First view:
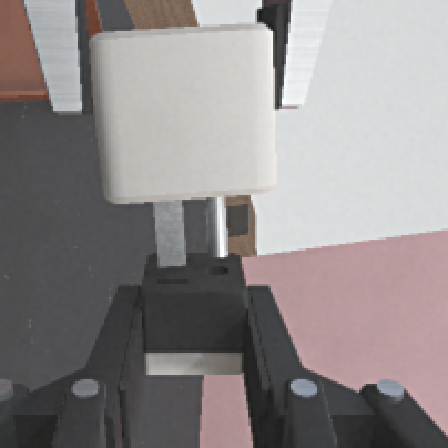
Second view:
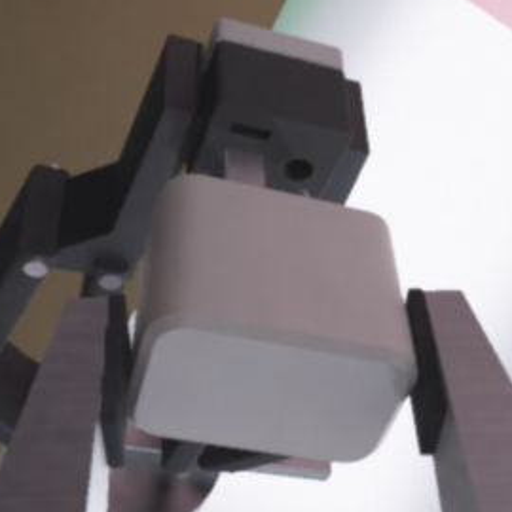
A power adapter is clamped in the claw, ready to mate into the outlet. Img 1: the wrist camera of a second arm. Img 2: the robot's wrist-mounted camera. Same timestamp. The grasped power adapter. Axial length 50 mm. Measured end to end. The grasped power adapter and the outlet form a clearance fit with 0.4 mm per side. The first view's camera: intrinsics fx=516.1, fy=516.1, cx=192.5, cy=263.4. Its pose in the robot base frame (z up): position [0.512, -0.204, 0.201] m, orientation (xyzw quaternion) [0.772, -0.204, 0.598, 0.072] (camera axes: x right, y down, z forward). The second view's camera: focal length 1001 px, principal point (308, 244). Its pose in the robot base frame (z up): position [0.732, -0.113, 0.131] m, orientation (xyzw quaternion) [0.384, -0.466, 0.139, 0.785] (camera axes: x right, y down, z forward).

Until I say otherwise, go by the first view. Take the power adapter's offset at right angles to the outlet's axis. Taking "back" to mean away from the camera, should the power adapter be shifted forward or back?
back
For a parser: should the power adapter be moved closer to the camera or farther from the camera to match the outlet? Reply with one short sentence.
It should be moved farther from the camera.
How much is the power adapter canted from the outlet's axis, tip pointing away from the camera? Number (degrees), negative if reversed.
-9.6
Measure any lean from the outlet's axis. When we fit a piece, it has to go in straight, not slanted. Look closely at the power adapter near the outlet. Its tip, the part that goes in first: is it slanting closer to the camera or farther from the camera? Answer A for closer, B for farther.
A
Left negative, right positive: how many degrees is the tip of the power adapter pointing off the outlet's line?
3.8°
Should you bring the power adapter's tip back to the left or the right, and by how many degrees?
The left, 3.8°
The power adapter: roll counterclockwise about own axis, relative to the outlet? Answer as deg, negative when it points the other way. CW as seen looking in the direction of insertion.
+2.7
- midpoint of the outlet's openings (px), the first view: (194, 270)
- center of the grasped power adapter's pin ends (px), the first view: (193, 258)
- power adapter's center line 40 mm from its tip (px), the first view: (182, 84)
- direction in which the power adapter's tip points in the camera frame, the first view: [0.07, 0.97, 0.25]
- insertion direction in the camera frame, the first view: [0.00, 0.91, 0.41]
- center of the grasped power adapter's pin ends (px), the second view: (263, 189)
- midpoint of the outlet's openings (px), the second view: (267, 163)
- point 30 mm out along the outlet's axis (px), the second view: (273, 297)
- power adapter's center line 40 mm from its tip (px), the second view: (269, 350)
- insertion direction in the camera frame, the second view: [-0.06, -0.76, 0.65]
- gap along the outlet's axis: 4.2 mm
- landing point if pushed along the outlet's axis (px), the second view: (262, 172)
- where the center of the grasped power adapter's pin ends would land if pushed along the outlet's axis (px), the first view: (193, 274)
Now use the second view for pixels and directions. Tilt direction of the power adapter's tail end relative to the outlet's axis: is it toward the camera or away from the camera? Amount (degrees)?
toward, 10.4°
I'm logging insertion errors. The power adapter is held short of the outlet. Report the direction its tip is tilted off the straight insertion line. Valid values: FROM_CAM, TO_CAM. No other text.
FROM_CAM
